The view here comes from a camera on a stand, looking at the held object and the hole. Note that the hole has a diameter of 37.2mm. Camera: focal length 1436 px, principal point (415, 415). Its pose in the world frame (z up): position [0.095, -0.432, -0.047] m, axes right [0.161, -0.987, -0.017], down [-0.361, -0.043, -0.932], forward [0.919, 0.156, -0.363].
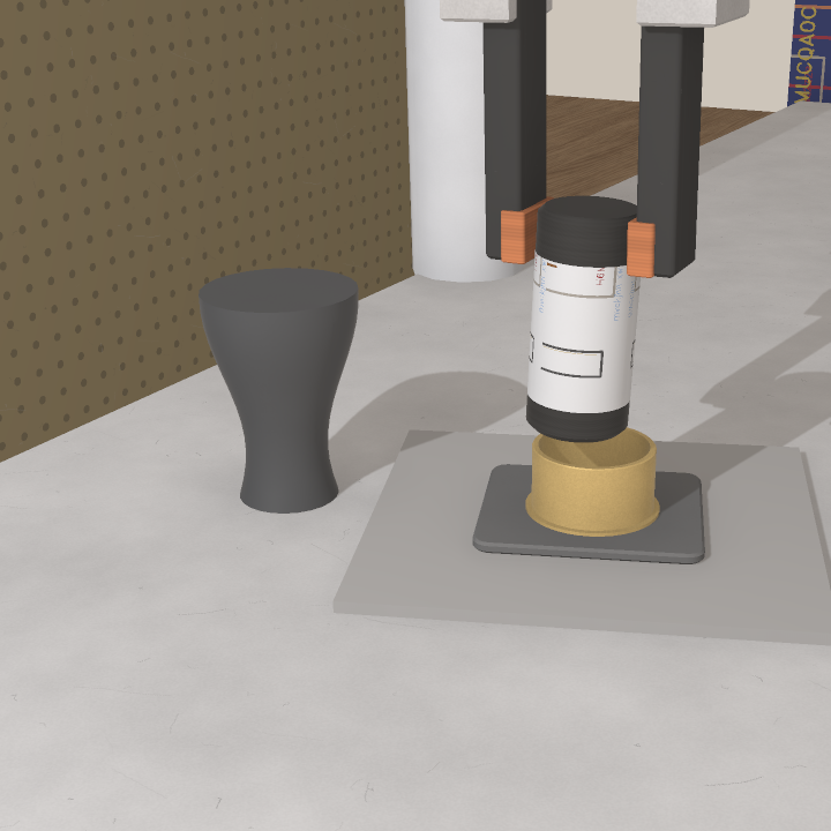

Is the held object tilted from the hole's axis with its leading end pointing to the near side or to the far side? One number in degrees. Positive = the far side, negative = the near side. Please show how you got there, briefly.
If it were straight, the held object would be seen about 68° from end-on
It's seen about 68° from end-on
Its back end leans 68 - 68 = 0°
Answer: 0
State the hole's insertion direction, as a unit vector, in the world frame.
[0.00, 0.00, -1.00]
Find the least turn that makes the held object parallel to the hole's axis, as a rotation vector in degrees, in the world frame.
[-2, 0, 0]
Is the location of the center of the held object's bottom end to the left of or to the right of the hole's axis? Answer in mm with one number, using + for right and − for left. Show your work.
Leading end at (576, 425), hole at (594, 444)
Gap along the axis ≈ 10.5 mm
Pushed straight in, it lands at (575, 455)
Its miss has a component of 18.1 px left
Scale that way ≈ 3.04 px/mm
Offset = 18.1 / 3.04 = 6.0 mm
Answer: -6.0
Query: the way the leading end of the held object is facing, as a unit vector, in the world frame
[0.01, 0.04, -1.00]
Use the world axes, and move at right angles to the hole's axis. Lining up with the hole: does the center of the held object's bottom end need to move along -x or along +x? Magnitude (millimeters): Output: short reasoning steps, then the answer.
Move right ≈ 6.0 mm, along [0.04, -1.00, 0.00]
Move to the far side ≈ 9.2 mm, along [1.00, 0.04, 0.00]
x: 6.0 × 0.04 + 9.2 × 1.0 = 9.4 mm
Answer: 9.4 mm +x
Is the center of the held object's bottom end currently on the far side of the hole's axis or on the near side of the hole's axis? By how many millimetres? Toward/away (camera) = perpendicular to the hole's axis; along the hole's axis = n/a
9.2 mm to the near side
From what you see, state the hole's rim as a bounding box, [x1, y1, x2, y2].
[538, 424, 649, 466]
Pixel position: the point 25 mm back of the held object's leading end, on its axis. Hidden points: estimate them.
(581, 352)
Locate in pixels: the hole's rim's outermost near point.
(593, 466)
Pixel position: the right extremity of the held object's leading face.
(621, 428)
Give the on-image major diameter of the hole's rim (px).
112
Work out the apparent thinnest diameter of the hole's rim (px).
42
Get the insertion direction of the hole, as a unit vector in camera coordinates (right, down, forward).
[0.02, 0.93, 0.36]
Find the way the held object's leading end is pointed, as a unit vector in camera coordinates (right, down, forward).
[-0.02, 0.93, 0.38]
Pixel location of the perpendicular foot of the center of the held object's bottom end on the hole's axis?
(595, 415)
